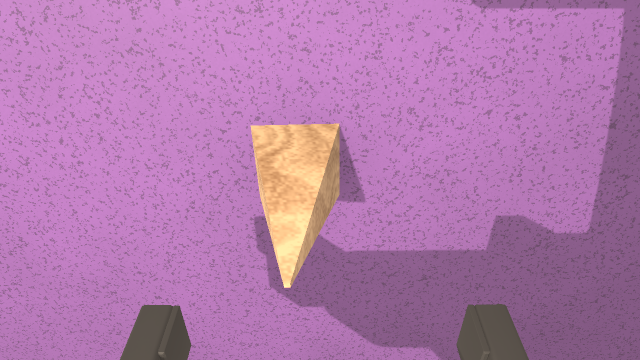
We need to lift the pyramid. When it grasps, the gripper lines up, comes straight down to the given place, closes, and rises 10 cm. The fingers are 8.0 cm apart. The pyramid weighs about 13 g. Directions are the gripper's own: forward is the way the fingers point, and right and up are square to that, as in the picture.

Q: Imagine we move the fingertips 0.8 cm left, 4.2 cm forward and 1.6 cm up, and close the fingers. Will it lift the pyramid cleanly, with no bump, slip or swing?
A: Yes
